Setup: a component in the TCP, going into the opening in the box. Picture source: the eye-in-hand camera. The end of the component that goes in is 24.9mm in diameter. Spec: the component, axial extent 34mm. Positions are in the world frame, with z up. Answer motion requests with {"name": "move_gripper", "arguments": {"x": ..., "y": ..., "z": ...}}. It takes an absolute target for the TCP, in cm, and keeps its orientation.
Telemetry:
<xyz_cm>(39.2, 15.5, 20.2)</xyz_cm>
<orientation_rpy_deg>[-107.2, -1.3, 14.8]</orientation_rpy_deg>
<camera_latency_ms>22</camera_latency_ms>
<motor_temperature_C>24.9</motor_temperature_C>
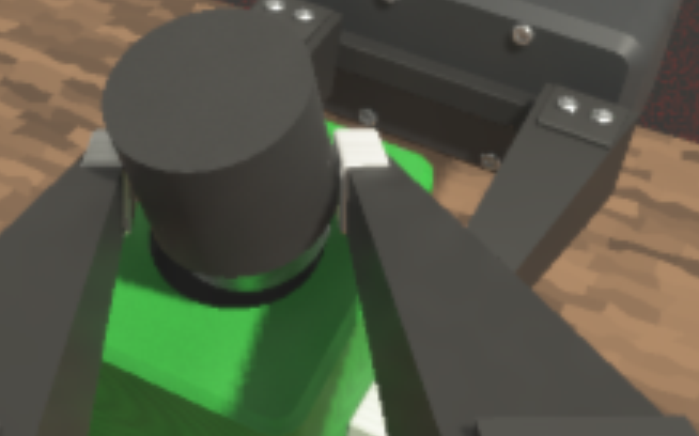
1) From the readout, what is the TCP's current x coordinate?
39.2 cm
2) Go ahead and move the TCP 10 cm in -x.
{"name": "move_gripper", "arguments": {"x": 29.2, "y": 15.5, "z": 20.2}}
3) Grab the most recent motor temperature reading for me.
24.9 C
